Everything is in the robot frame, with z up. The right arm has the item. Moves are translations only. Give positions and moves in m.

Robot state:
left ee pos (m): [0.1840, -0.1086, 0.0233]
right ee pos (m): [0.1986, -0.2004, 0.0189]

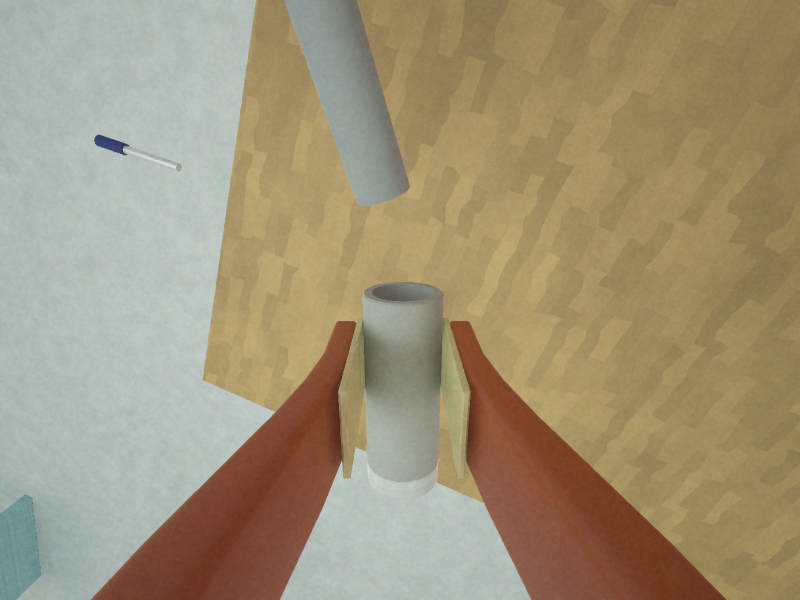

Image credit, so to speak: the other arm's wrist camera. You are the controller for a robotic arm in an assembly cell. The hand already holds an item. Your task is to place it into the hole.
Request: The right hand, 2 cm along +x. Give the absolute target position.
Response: [0.2186, -0.2004, 0.0189]
